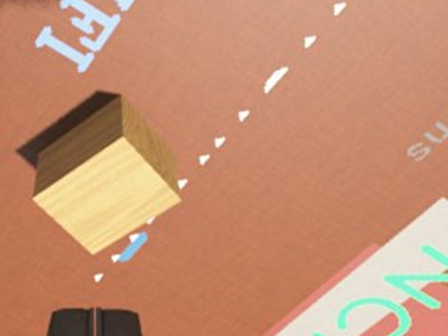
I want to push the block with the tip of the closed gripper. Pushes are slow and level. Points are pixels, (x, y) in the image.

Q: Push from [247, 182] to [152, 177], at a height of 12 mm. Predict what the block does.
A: It slides along with almost no turn.
